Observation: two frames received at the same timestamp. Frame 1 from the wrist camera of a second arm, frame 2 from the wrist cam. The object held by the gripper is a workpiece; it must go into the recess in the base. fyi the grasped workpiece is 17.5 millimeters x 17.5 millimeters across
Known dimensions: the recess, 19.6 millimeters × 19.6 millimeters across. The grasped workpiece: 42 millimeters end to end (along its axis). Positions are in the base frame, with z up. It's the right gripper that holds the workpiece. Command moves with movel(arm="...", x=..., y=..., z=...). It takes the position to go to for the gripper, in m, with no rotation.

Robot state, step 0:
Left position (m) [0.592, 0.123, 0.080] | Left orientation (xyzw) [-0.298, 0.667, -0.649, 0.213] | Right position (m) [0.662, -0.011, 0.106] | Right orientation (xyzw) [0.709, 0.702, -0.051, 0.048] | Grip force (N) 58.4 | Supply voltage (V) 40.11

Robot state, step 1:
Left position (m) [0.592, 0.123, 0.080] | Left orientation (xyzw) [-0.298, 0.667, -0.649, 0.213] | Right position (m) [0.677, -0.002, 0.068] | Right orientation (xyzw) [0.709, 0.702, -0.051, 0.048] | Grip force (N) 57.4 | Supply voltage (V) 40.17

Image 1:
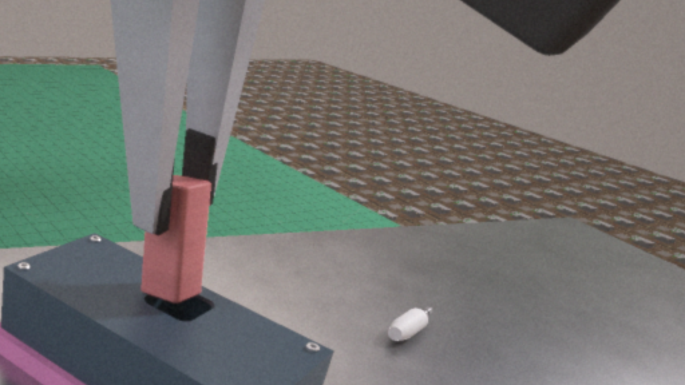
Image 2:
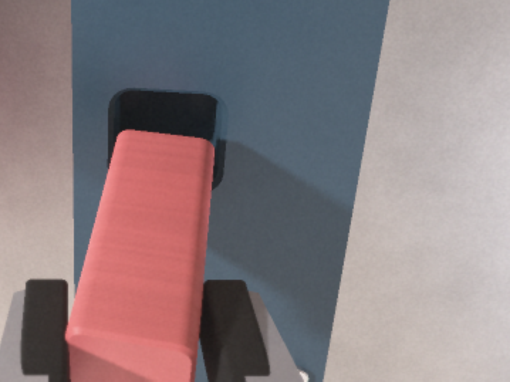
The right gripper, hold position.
movel(arm="right", x=0.677, y=-0.002, z=0.068)
